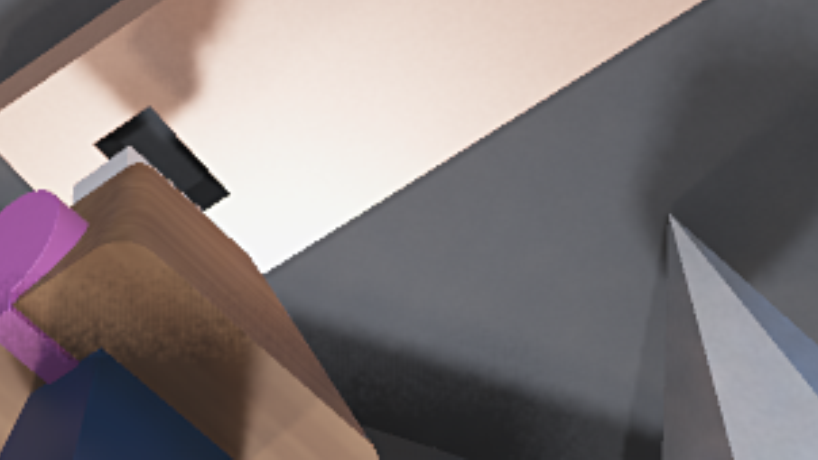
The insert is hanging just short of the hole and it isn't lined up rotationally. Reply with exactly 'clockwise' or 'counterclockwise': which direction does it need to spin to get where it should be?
clockwise

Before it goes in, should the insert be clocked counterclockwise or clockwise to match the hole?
clockwise

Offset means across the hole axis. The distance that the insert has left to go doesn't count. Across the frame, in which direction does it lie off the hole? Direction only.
left

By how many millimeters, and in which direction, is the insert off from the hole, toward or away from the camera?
1.9 mm toward the camera

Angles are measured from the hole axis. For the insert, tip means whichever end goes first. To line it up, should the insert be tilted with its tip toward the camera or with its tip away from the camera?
Tilt it 4° with its tip away from the camera.

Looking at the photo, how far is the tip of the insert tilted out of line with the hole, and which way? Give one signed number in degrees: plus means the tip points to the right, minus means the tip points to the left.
2°
